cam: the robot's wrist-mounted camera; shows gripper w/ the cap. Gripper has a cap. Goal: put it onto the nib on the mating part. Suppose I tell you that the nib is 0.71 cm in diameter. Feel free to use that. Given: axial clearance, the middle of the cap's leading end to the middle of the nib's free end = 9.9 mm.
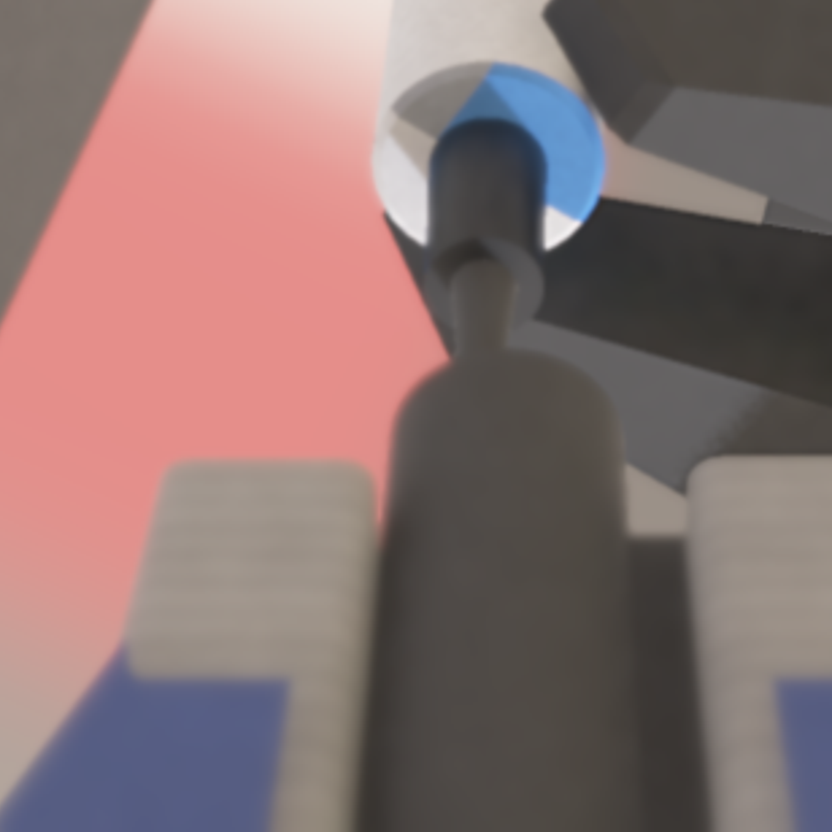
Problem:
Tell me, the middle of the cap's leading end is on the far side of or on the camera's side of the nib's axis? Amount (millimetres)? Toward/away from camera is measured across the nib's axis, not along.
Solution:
Camera's side, 4.2 mm
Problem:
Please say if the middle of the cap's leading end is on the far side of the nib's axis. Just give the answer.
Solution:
No
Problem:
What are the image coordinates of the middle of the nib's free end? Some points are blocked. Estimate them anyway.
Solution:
(480, 380)
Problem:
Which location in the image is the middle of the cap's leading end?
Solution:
(506, 439)
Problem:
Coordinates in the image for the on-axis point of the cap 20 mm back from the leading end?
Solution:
(500, 790)
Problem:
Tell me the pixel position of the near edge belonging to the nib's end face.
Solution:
(481, 362)
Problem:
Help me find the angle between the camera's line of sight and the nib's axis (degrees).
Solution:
37°
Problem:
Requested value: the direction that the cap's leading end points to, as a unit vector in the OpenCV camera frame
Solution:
[0.00, -0.46, 0.89]
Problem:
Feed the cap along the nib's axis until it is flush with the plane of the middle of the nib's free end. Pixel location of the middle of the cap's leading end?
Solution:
(508, 311)
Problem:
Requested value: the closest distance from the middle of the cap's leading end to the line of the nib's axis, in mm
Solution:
4.4 mm
